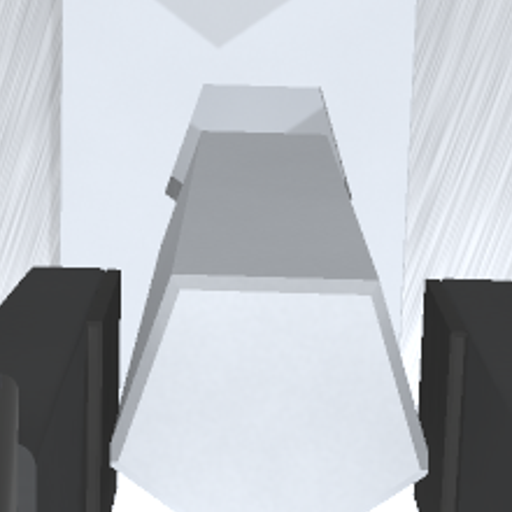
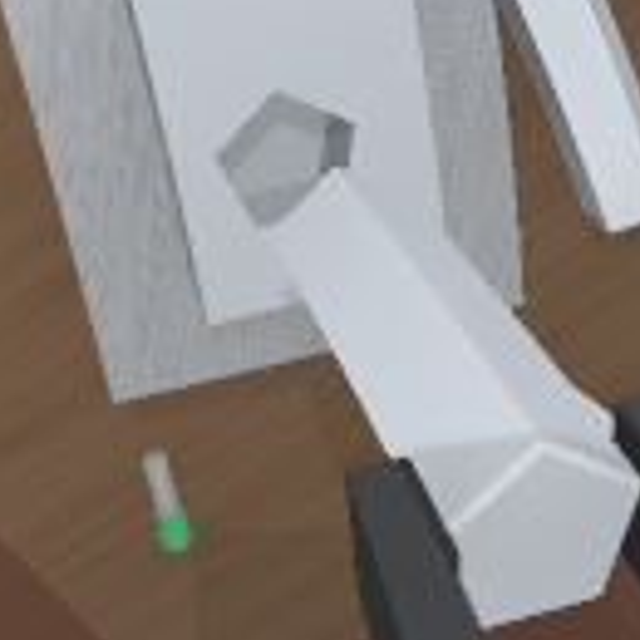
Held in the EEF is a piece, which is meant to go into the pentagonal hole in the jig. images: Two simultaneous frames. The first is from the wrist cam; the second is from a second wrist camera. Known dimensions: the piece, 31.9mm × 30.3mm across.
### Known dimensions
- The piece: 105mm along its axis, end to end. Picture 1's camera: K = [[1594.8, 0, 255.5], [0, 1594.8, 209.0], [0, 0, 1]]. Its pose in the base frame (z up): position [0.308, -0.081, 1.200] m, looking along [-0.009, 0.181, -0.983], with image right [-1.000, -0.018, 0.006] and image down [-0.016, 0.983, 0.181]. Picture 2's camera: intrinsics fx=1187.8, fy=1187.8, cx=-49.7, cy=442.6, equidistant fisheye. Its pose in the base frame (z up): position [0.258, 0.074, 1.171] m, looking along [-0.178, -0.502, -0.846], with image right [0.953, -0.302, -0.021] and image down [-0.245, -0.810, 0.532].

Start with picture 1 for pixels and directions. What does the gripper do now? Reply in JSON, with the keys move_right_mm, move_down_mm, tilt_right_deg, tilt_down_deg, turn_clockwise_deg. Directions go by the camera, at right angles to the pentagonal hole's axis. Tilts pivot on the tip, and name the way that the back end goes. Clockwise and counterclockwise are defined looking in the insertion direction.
{"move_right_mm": 0.1, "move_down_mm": -0.3, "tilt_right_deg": 0, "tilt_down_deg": 0, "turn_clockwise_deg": 0}
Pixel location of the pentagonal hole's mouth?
[259, 165]
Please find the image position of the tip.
[261, 215]
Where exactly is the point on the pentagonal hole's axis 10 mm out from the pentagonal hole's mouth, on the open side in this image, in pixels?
[259, 174]
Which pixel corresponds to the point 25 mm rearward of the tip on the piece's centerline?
[262, 247]
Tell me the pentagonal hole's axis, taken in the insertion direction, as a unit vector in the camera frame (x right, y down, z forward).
[-0.01, -0.18, 0.98]
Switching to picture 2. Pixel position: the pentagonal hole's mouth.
[289, 162]
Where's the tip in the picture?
[345, 238]
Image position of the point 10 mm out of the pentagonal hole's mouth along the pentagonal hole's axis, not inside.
[299, 175]
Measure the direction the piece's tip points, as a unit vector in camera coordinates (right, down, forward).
[0.02, -0.53, 0.85]
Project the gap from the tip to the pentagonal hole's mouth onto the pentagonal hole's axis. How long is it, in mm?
Hard to tell from this far: probably 41 to 72 mm. A closer look would help.
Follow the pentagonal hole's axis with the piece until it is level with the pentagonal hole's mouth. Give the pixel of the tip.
[289, 160]
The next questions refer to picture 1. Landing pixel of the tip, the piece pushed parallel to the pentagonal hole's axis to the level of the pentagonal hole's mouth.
[259, 167]
